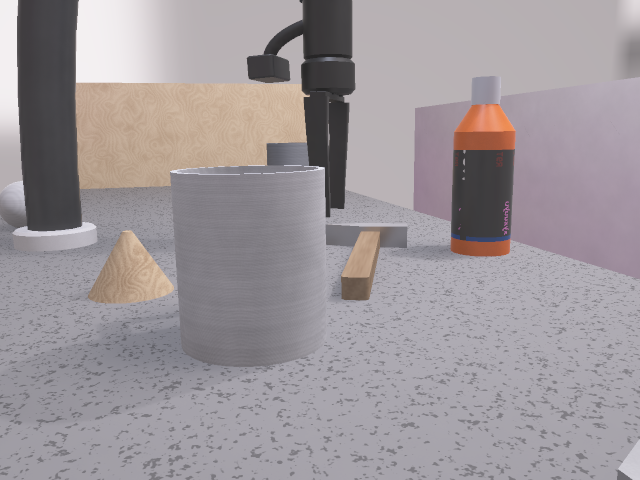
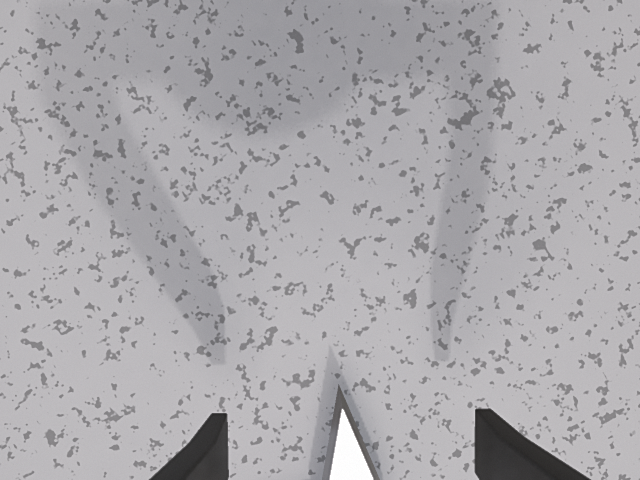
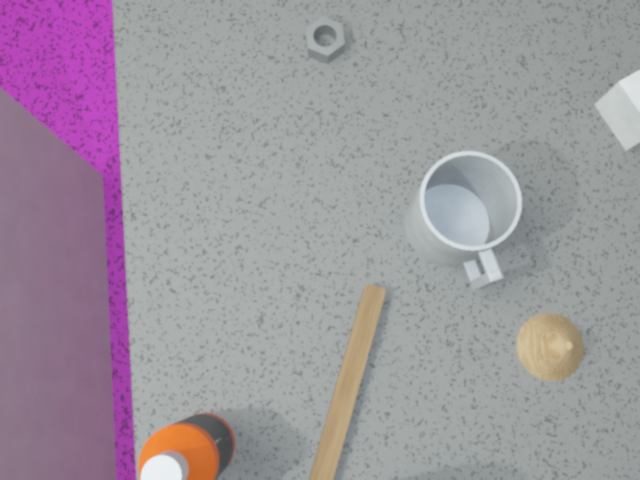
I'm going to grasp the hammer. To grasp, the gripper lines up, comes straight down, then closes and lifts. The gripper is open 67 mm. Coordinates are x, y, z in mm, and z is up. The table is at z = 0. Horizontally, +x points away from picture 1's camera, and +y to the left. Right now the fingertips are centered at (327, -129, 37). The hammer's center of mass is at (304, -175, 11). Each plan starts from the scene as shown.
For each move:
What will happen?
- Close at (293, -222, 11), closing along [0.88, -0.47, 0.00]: The fingers miss it, and close on air.
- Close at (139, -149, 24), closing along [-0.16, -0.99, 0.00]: The fingers miss it, and close on air.
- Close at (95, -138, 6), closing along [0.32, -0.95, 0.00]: A finger hits the mug on the way in.
